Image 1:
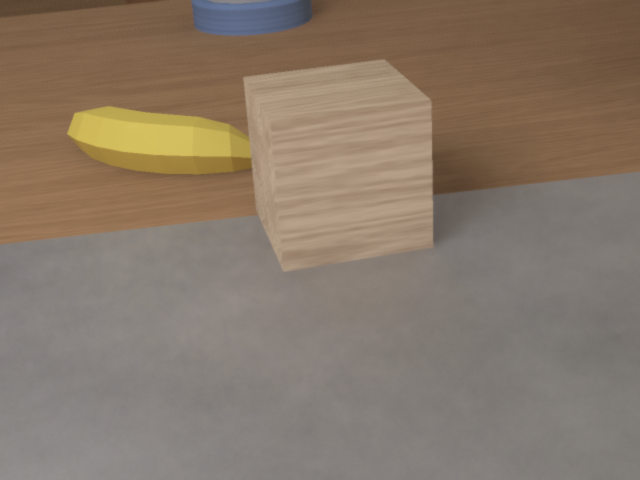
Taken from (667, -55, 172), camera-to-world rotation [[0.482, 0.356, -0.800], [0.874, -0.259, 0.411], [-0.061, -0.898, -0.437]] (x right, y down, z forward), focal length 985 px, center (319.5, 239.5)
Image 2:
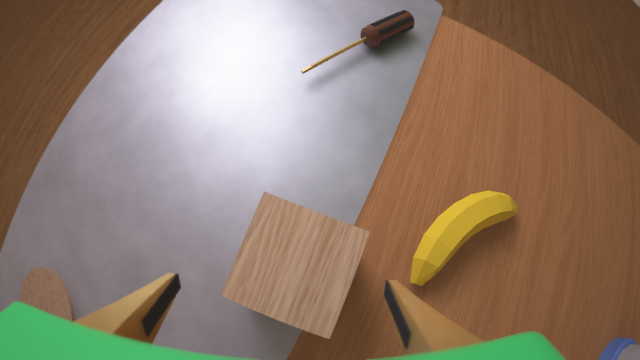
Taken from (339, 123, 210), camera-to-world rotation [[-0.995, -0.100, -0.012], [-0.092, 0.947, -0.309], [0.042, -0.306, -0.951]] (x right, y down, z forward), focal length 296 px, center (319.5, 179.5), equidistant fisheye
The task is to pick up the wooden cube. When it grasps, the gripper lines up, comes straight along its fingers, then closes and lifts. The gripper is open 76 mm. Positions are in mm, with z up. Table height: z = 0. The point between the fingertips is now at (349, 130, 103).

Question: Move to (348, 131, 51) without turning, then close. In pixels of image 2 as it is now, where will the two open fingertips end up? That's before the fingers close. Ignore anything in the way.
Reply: (220, 283) and (361, 286)

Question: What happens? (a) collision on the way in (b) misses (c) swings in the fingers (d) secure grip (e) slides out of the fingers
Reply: d

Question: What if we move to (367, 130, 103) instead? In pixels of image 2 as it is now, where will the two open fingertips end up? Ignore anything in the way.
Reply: (141, 271) and (336, 284)

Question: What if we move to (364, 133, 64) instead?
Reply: (183, 281) and (333, 288)

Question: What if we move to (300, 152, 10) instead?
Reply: (305, 320) and (415, 315)
